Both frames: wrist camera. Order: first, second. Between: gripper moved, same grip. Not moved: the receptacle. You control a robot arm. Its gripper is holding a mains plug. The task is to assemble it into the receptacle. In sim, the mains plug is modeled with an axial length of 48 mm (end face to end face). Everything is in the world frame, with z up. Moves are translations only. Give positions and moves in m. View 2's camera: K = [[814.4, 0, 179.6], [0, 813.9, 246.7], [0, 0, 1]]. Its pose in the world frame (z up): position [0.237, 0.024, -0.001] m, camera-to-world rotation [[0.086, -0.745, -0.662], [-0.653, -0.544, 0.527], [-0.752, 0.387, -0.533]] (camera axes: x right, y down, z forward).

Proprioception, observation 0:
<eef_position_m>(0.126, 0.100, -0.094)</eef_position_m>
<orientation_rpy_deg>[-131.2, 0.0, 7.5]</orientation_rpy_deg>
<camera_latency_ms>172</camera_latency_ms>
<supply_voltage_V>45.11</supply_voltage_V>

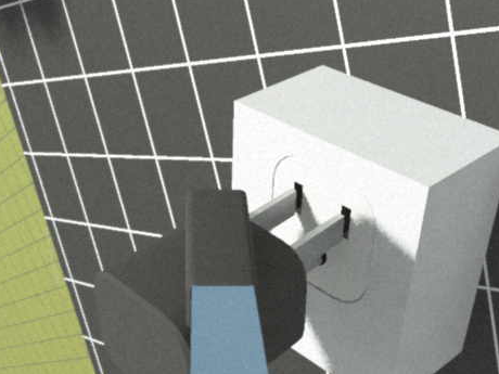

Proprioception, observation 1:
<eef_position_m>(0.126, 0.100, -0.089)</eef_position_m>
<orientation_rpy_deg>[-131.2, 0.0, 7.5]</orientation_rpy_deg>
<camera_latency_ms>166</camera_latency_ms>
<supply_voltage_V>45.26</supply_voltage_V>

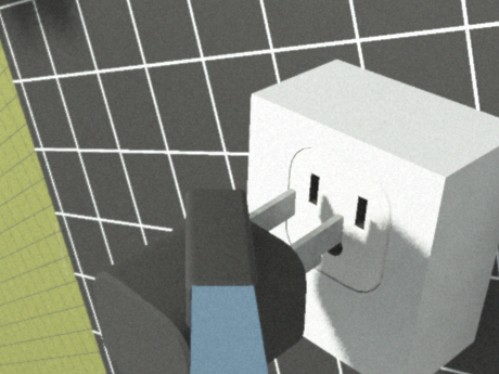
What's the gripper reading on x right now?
0.126 m

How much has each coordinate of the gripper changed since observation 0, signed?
(0.000, 0.000, 0.005)
